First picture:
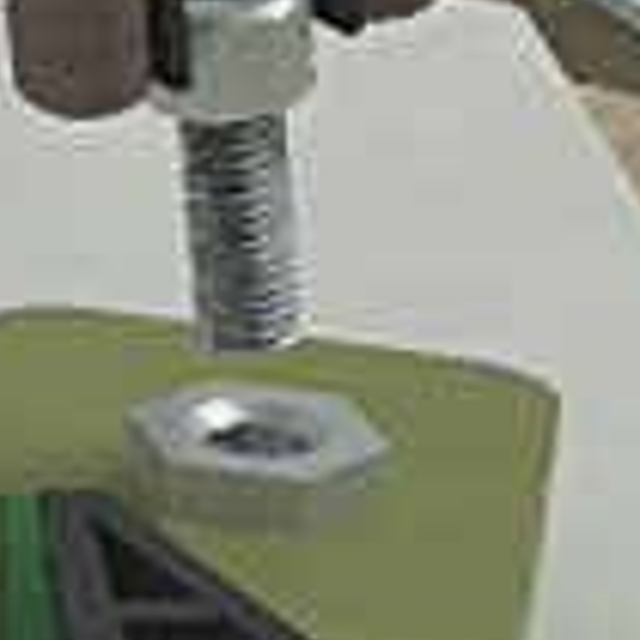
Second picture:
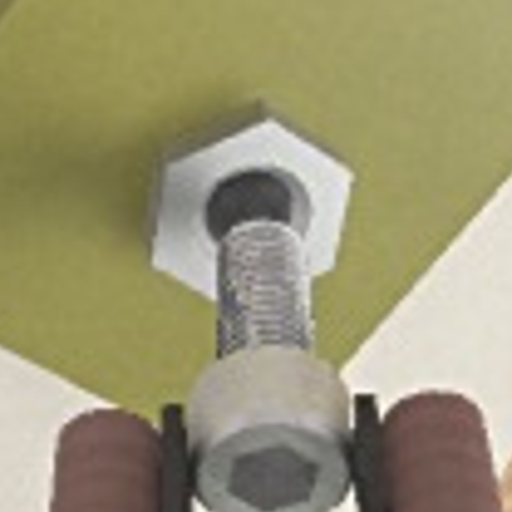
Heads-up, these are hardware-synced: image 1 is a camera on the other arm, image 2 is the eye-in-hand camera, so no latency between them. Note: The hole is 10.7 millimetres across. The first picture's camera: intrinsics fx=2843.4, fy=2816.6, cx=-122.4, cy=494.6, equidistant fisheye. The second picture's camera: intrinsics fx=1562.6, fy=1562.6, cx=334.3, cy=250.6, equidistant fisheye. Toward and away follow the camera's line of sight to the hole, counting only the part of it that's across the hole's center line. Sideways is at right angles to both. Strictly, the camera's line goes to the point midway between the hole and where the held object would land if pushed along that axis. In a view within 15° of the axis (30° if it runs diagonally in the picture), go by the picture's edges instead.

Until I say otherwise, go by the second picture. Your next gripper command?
Swing the held part's back end 13° to the right, pivoting on its tip. Shift the held part 0.8 mm to the right and 1.4 mm further from the camera. Then push it straight in.
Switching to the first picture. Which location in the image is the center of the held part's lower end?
[249, 332]
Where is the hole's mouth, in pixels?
[258, 428]
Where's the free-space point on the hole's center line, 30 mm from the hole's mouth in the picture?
[283, 120]
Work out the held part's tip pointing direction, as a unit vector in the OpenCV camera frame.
[0.14, 0.84, 0.53]
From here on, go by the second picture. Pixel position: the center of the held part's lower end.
[261, 254]
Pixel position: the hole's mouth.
[252, 219]
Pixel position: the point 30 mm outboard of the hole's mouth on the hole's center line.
[323, 368]
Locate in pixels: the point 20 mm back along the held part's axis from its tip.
[267, 373]
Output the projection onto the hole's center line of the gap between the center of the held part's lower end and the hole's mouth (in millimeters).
9.4
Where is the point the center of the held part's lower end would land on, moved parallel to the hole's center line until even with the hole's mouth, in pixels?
[241, 212]
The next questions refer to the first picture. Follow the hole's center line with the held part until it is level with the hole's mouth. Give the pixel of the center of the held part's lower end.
[241, 425]
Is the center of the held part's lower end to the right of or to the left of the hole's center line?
left
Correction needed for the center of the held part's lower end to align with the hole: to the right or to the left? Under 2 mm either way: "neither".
neither
